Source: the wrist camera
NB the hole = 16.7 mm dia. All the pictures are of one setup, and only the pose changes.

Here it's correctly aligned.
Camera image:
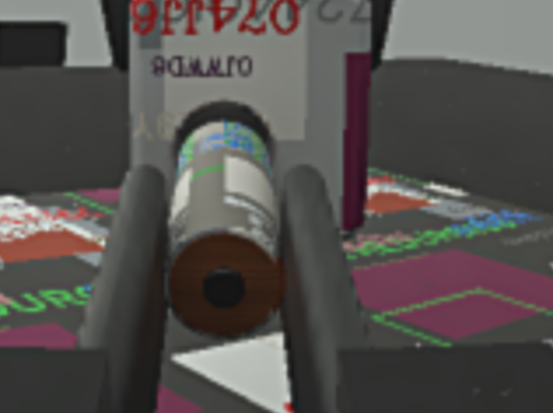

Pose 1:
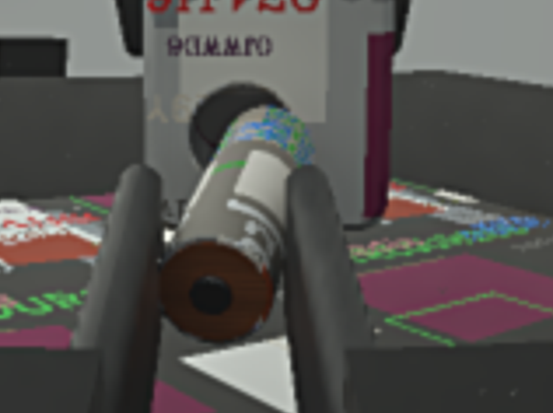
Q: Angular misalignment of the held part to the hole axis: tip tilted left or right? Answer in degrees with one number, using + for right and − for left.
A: 10
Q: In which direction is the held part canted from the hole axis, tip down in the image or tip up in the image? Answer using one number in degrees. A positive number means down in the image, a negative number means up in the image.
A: -5
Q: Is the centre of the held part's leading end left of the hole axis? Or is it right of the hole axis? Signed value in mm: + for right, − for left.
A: 4
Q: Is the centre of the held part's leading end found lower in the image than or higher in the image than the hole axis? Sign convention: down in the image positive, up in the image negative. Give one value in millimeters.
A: 2
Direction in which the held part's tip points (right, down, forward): [0.17, -0.22, 0.96]

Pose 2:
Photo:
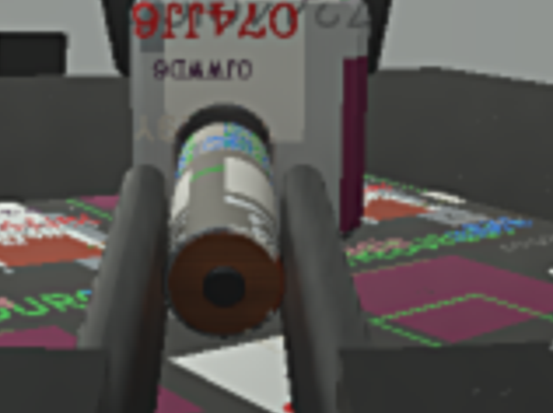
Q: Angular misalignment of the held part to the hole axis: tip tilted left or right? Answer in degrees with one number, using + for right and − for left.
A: 0
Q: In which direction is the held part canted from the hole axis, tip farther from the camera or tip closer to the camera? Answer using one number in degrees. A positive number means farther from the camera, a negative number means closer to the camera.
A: 0
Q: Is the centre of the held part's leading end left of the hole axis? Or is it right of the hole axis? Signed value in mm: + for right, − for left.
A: 0
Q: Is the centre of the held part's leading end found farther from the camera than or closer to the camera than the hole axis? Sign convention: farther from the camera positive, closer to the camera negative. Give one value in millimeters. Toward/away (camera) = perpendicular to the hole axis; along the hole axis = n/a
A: -1
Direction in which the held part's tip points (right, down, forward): [0.00, -0.15, 0.99]

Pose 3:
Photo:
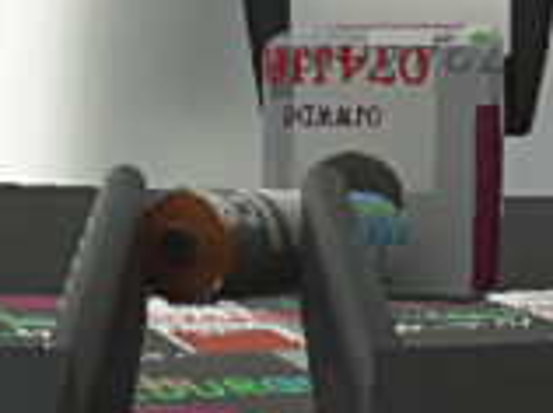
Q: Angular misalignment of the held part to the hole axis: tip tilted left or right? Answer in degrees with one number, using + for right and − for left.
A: 19
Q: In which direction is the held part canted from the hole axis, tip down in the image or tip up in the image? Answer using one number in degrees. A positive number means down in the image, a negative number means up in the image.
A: 10
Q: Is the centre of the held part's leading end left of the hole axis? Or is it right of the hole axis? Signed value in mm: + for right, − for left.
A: 3
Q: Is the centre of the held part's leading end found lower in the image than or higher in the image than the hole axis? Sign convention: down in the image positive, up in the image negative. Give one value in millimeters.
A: 4
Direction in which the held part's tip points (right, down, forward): [0.54, 0.15, 0.83]
